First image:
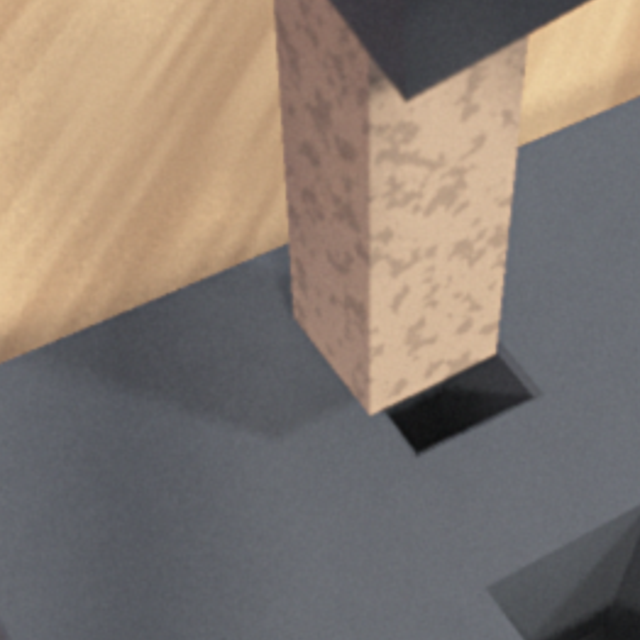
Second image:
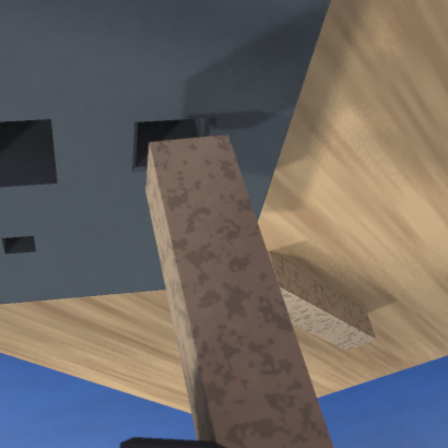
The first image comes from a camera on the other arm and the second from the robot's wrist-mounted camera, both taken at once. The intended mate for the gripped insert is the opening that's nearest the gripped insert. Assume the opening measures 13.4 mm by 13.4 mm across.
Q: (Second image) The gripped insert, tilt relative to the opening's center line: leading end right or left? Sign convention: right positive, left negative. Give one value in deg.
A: -3
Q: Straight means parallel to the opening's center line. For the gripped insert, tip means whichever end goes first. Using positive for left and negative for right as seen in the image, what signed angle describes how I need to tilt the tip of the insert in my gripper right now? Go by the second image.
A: -3°
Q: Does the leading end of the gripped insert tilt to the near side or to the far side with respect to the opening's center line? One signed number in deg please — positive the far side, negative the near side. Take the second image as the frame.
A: +1
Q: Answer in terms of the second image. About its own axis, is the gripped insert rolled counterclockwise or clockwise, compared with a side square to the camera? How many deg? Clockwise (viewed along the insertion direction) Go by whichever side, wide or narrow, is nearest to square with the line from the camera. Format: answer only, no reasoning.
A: 14 deg clockwise
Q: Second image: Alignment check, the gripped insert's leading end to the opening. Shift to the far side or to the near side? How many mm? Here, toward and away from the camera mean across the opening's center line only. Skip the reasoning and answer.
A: 5.1 mm to the far side
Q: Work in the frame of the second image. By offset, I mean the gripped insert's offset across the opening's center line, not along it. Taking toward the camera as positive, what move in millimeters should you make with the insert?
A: -5.1 mm
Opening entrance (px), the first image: (437, 371)
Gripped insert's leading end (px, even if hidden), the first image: (393, 338)
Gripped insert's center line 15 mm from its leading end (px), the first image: (395, 220)
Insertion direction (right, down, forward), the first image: [-0.04, 0.59, 0.81]
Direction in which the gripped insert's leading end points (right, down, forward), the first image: [0.02, 0.61, 0.79]
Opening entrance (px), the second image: (173, 146)
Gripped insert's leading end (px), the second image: (184, 162)
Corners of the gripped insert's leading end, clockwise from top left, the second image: (151, 141), (224, 134), (215, 180), (147, 187)
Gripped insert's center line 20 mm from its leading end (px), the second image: (212, 264)
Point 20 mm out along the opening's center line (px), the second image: (190, 240)
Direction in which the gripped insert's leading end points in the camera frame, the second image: [-0.17, -0.72, 0.67]
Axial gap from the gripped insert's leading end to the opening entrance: 7.8 mm
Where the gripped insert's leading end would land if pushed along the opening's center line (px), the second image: (178, 127)
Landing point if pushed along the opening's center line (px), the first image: (388, 389)
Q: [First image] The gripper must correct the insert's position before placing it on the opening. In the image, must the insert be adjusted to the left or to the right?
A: To the right
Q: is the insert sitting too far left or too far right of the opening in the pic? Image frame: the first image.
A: too far left
